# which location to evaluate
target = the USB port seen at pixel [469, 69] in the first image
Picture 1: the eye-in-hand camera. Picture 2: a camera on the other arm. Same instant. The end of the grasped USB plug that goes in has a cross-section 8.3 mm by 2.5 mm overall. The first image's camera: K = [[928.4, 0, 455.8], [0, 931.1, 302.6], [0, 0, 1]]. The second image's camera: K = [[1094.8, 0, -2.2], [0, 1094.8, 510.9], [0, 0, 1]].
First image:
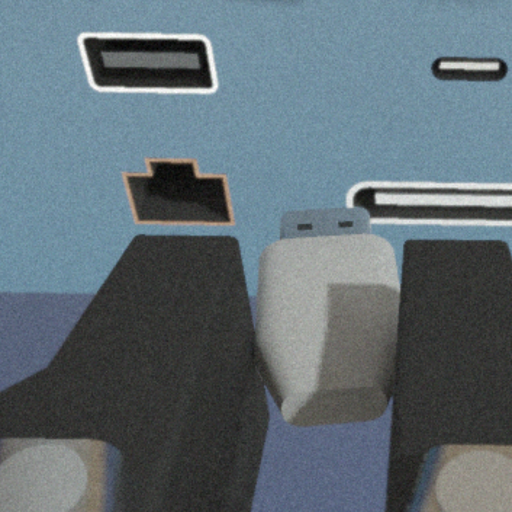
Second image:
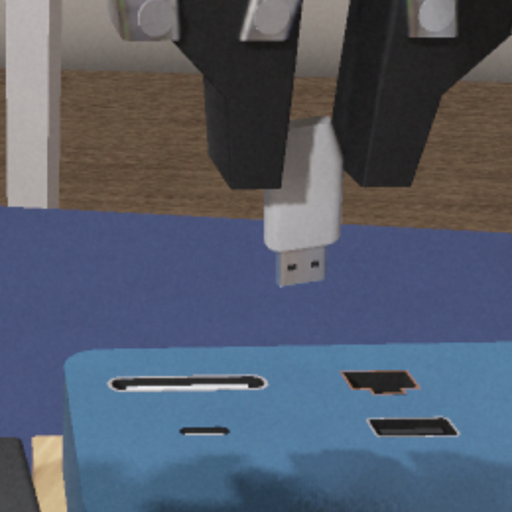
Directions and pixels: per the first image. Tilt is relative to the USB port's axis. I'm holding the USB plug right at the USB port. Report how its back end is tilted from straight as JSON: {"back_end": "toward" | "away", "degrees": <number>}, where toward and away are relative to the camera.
{"back_end": "toward", "degrees": 7}
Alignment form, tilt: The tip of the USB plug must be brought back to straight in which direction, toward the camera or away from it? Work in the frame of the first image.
The tip must be brought back 7° toward the camera.
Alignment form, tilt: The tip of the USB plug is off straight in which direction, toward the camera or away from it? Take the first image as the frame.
The tip is off straight by 7° away from the camera.
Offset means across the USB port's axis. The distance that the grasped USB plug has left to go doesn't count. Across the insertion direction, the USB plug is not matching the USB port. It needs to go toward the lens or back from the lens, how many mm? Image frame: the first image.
Toward the lens, 2 mm.
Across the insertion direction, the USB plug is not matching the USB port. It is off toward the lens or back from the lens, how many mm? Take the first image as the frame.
Back from the lens, 2 mm.
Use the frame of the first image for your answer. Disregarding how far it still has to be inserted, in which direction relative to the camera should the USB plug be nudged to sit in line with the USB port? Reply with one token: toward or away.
toward
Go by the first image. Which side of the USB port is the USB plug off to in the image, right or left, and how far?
Left, 13 mm
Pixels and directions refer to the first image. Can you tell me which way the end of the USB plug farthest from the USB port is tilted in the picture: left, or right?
Right
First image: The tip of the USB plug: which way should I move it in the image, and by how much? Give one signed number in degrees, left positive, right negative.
-7°
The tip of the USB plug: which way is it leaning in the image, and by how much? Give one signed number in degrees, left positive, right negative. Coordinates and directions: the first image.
7°
